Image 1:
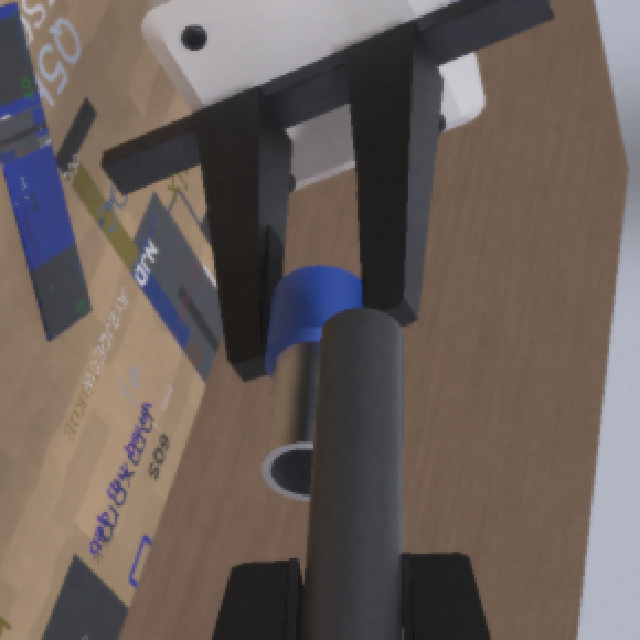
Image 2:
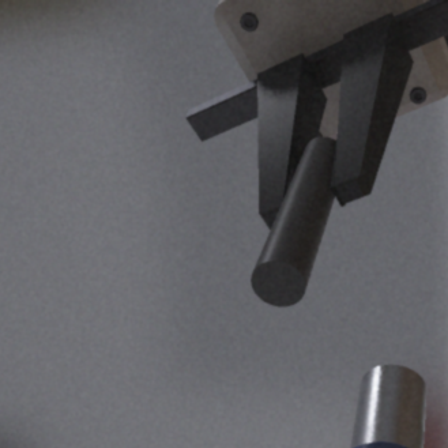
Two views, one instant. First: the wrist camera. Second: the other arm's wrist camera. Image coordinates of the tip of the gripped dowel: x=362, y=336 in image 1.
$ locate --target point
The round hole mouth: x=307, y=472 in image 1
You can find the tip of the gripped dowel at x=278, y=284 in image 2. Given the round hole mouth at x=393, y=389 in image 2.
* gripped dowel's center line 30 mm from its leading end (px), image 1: x=354, y=556
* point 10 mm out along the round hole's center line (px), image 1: x=302, y=533
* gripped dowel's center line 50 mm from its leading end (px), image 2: x=323, y=161
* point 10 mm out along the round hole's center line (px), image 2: x=397, y=353
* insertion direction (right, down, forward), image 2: [-0.09, 0.64, -0.76]
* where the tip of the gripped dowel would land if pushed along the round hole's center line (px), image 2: x=275, y=292
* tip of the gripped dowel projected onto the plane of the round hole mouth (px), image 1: x=362, y=322
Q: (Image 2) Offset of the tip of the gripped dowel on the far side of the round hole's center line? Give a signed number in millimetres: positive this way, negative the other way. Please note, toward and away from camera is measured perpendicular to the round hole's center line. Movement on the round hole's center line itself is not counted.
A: -17.5
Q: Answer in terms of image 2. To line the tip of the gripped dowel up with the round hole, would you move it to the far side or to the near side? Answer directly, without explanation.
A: far side
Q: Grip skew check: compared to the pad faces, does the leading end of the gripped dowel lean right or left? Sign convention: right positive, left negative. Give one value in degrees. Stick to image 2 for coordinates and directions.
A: -2
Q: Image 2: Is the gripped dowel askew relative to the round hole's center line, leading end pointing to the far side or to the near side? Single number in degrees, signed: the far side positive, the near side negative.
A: -2
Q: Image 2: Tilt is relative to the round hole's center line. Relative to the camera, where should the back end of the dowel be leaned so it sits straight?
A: Toward the camera
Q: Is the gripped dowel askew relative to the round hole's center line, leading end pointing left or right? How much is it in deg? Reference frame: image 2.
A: left, 1°
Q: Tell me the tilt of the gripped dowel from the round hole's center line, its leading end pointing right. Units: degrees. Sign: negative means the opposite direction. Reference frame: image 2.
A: -1
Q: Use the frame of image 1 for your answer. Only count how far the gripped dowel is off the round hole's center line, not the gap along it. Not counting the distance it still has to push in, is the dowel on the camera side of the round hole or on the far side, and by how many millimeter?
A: On the camera side, 29.3 mm.
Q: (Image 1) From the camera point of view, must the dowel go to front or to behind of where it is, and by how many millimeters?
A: To behind, 29.3 mm
